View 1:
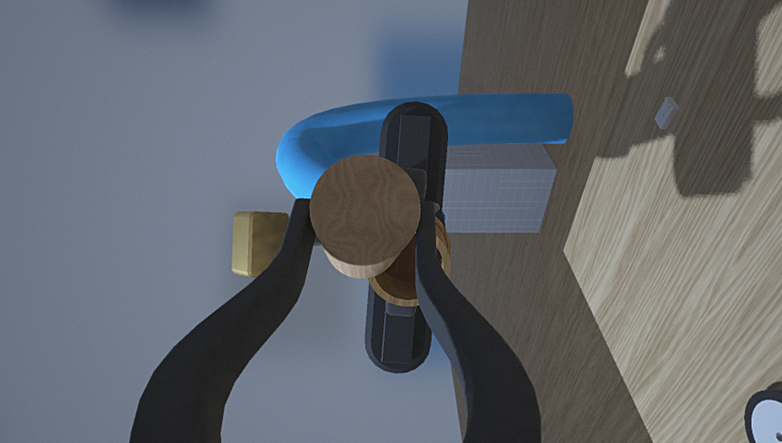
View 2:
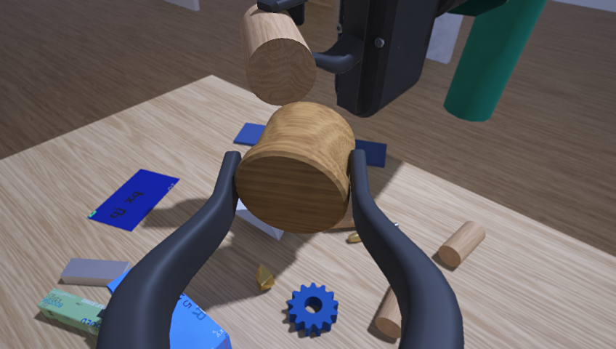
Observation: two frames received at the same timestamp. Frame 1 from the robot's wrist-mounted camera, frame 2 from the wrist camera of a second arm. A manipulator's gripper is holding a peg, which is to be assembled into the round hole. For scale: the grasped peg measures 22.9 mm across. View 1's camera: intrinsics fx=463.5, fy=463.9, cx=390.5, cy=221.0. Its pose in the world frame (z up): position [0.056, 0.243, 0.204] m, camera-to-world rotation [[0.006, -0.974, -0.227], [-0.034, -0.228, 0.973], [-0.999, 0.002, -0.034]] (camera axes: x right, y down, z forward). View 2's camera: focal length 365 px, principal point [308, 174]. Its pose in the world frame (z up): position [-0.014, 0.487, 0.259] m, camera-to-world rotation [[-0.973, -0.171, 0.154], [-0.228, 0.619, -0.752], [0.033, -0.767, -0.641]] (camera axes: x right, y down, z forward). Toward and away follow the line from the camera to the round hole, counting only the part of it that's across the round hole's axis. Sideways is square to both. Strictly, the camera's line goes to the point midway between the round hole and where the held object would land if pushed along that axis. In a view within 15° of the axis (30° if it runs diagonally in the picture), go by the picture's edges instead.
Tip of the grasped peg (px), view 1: [361, 240]
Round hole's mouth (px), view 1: [407, 266]
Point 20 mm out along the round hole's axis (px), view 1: [407, 288]
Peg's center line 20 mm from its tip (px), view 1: [363, 229]
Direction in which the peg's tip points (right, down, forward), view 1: [-0.08, 0.19, 0.98]
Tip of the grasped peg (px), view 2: [282, 73]
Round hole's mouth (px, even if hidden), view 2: [309, 140]
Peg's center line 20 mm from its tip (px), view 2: [274, 52]
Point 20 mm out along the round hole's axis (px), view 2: [322, 106]
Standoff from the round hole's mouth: 14.3 mm
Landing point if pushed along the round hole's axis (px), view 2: [268, 97]
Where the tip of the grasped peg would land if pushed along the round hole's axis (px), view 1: [366, 229]
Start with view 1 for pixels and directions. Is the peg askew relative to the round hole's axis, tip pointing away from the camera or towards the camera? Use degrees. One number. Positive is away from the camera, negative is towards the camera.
25
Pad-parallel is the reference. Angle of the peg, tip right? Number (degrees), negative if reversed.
-6
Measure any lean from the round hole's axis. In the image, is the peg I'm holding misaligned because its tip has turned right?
No
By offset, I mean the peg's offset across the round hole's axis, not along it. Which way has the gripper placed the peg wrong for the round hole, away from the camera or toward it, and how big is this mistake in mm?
Toward the camera, 10.1 mm.
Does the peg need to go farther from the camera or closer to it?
Farther from the camera, by 10.1 mm.
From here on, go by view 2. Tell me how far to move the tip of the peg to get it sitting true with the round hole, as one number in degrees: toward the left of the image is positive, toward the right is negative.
20°
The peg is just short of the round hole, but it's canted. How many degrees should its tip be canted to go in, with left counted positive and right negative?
+20°
